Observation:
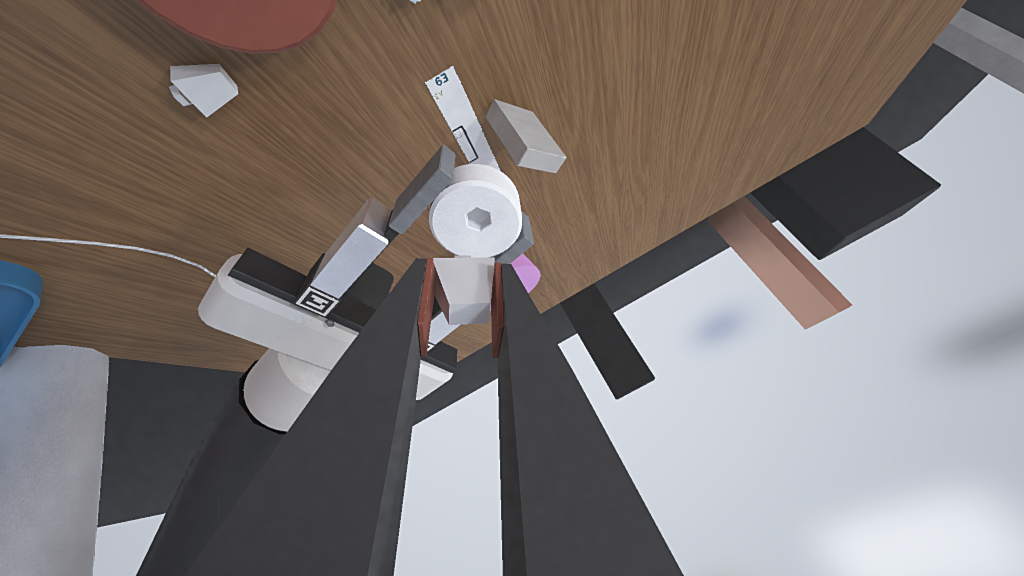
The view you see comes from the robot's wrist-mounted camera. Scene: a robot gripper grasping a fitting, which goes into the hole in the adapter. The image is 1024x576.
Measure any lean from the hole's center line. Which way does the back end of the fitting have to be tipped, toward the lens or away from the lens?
Away from the lens
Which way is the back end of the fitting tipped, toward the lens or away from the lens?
Toward the lens
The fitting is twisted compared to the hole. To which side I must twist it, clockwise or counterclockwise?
Clockwise
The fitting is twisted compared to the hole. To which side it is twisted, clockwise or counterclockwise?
Counterclockwise
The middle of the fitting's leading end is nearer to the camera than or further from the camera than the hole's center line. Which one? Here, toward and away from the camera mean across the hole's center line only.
further
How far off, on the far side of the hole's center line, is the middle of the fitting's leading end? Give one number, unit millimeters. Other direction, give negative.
+2
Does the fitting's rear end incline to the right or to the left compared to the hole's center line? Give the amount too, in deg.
right, 7 deg
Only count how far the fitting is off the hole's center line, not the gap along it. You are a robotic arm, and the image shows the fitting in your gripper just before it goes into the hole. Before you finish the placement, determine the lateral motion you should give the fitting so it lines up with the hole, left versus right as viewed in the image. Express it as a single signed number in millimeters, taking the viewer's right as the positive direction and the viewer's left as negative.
+6 mm
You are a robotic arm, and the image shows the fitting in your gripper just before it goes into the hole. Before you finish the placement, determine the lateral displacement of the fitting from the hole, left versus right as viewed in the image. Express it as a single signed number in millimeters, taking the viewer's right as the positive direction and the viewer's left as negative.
-6 mm
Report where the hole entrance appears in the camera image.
(478, 219)
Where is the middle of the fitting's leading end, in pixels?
(461, 266)
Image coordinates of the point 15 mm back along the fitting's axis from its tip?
(465, 288)
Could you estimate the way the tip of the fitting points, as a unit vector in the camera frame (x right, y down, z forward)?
[-0.20, -0.59, 0.78]
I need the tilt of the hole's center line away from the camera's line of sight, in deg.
34 deg
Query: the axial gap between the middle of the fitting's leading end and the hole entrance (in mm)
29 mm
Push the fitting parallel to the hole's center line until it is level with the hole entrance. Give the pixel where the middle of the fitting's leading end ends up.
(464, 223)
